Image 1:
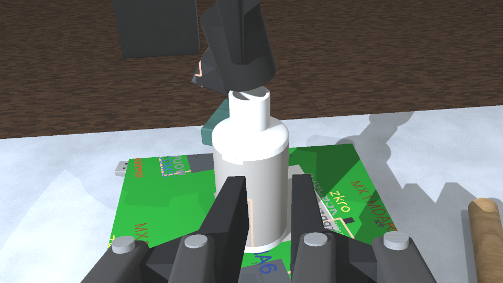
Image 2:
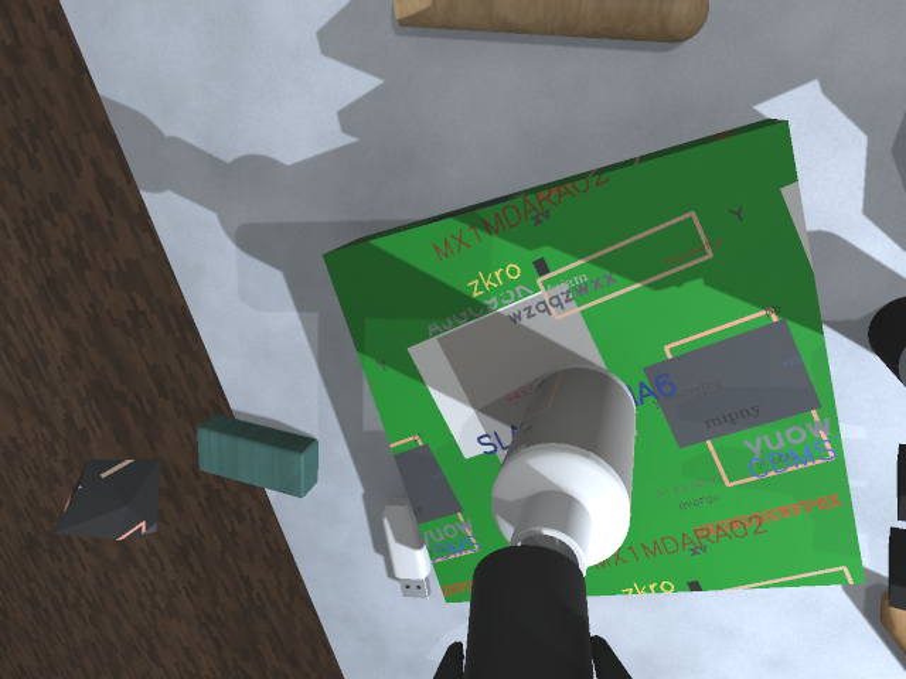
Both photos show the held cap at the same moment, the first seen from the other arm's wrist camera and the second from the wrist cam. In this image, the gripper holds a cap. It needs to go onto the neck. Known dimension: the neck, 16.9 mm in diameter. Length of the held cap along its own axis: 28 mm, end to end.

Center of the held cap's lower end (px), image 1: (248,75)
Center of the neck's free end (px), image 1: (249,92)
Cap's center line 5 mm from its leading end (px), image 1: (245,64)
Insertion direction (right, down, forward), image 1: [0.02, 0.84, 0.53]
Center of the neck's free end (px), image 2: (545,562)
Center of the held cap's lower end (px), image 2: (528,582)
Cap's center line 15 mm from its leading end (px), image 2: (528,650)
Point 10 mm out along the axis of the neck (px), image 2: (538,594)
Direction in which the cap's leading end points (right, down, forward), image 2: [0.11, -0.51, 0.85]
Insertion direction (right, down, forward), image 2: [0.29, -0.32, 0.90]
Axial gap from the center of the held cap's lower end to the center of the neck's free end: 7 mm
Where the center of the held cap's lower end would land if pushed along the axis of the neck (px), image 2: (533,561)
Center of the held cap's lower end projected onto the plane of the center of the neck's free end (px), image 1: (249,89)

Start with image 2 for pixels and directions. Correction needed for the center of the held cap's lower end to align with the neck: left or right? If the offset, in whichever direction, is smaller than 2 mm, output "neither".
Right

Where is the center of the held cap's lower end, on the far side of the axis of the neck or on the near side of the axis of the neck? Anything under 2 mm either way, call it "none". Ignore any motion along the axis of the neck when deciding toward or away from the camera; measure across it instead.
none

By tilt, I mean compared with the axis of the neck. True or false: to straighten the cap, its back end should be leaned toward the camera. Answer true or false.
true

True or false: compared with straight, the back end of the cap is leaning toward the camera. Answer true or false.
false

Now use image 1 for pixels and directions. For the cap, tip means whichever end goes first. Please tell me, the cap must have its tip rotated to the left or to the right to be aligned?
To the left.

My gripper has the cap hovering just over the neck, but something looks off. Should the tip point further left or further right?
Further left.
